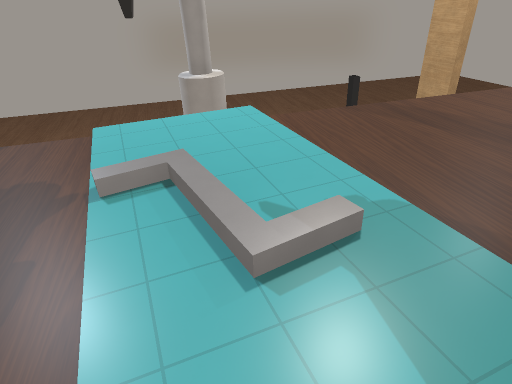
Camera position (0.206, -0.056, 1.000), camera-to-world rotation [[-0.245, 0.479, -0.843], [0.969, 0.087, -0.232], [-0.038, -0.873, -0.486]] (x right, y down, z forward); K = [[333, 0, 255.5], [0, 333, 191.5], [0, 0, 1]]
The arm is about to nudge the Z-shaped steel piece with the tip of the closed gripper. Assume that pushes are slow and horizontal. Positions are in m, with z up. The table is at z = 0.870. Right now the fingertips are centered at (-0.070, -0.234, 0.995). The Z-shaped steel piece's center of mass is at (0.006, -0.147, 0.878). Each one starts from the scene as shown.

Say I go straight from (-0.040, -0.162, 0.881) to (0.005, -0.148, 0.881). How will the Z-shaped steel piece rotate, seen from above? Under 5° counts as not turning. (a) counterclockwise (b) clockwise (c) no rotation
a

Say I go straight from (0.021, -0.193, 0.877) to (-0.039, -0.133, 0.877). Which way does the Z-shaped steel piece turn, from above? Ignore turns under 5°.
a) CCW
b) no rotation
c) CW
c

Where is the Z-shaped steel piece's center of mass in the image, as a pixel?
(209, 196)
